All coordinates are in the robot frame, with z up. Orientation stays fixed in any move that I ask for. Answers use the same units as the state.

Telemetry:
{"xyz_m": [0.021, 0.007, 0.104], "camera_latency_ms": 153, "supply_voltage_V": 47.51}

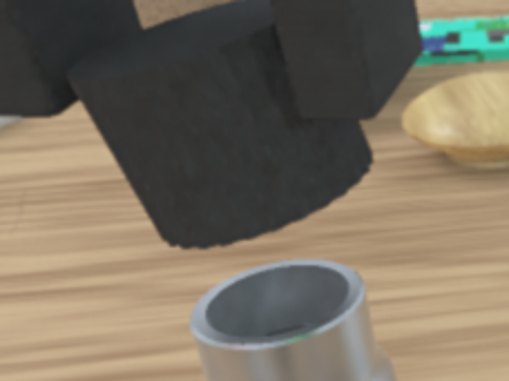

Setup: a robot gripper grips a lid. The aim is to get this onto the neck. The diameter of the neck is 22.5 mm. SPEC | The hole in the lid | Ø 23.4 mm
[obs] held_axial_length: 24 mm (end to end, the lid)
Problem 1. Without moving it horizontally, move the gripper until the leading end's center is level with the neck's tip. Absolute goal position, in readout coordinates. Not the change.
[0.021, 0.007, 0.092]
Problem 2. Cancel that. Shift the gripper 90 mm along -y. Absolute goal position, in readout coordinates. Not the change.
[0.021, -0.083, 0.104]
